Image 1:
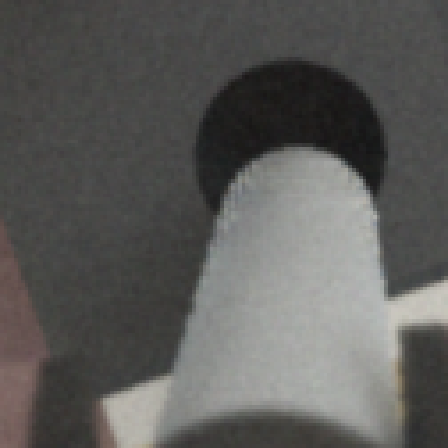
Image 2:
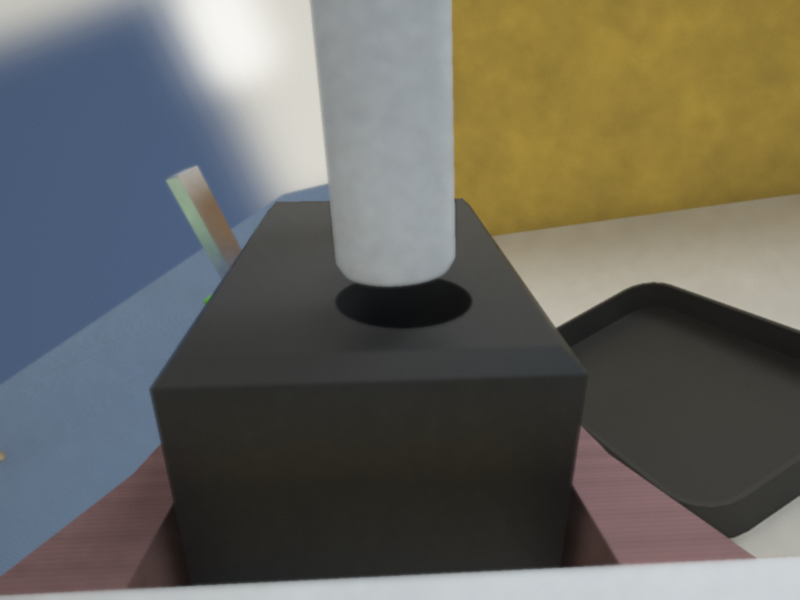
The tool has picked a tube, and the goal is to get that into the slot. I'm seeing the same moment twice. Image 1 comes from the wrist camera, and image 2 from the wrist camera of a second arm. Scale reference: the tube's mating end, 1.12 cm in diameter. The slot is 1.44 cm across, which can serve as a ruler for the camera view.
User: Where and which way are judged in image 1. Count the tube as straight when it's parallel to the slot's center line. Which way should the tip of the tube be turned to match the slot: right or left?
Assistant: Left

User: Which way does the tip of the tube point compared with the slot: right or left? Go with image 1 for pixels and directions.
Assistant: Right

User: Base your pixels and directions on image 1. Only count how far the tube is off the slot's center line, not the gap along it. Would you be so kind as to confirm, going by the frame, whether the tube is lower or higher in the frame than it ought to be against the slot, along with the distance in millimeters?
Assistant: Lower, 4.1 mm

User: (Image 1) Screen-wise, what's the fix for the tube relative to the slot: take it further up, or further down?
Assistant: Take it further up on the screen.

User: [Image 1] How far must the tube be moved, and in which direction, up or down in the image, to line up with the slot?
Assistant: 4.1 mm up
